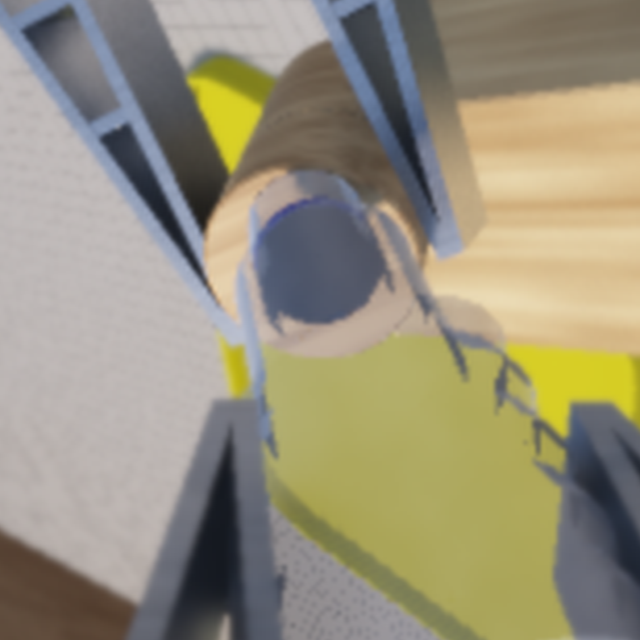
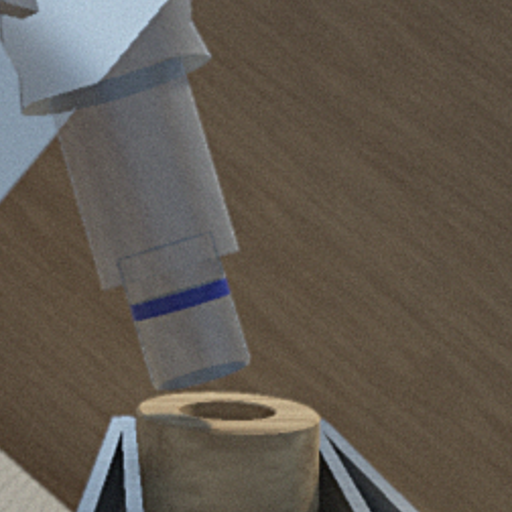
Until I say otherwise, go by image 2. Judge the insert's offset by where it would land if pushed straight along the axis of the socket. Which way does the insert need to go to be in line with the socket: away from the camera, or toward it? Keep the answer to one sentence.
It needs to go away from the camera.
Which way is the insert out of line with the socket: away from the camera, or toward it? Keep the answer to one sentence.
It is out of line toward the camera.
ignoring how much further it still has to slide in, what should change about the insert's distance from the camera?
make it farther
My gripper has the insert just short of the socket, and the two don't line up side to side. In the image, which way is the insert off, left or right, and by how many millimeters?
Left, 3.0 mm
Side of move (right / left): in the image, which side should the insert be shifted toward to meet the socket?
Right
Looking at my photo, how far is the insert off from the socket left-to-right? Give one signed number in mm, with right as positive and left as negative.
-3.0 mm
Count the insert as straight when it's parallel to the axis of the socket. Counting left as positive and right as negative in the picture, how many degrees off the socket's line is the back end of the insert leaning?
17°
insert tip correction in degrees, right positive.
-17
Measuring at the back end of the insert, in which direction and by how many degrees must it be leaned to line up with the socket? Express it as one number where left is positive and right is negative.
-17°
